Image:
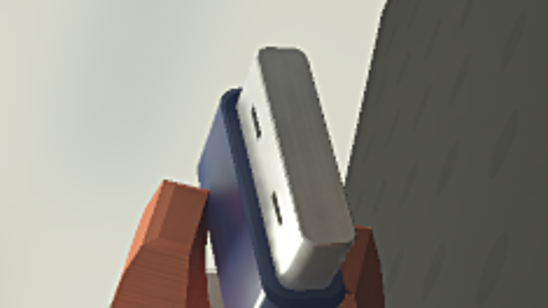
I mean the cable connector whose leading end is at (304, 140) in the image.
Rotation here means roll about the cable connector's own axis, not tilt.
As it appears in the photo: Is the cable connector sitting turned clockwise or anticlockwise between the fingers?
Anticlockwise
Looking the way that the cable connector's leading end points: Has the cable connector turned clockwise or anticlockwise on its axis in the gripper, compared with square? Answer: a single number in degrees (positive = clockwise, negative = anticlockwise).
25
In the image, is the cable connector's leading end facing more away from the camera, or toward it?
Toward
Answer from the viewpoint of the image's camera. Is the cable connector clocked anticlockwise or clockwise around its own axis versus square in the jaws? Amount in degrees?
25° anticlockwise
